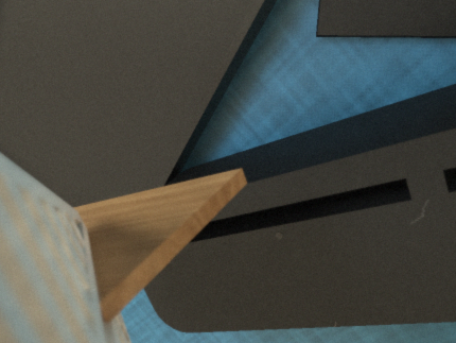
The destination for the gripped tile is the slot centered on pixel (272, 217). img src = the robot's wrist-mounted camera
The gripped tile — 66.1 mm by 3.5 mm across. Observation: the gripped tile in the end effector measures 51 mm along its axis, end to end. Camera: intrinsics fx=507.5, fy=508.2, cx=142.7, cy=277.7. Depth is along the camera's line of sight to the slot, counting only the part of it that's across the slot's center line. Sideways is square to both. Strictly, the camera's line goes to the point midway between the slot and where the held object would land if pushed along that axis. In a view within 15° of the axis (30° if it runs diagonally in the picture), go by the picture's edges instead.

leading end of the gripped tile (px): (130, 200)
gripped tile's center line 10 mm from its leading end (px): (107, 218)
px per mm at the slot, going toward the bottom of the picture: 3.7
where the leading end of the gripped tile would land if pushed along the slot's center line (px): (176, 165)
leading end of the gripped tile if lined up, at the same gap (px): (236, 262)
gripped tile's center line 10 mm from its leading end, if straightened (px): (107, 218)
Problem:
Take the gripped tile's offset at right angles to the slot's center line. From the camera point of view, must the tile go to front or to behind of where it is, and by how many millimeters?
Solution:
To front, 11 mm
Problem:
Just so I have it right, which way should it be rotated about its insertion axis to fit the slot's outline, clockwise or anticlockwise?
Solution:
Anticlockwise
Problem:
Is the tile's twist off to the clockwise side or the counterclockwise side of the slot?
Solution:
clockwise
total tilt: 0°
